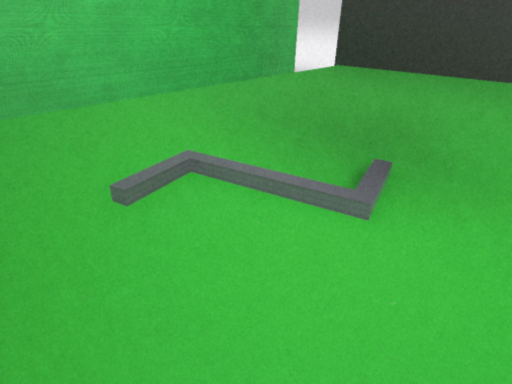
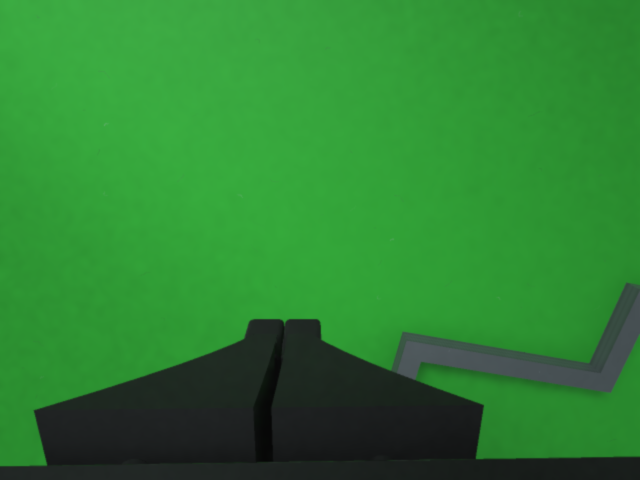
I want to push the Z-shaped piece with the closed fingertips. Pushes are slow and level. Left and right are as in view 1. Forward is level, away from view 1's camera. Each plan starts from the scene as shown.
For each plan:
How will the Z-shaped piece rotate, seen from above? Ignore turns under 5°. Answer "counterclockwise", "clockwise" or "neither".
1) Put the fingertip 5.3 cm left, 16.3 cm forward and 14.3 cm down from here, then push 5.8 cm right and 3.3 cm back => clockwise
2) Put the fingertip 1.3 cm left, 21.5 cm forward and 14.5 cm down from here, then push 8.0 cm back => clockwise
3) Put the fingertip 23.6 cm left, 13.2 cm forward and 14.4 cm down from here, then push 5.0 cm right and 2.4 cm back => counterclockwise
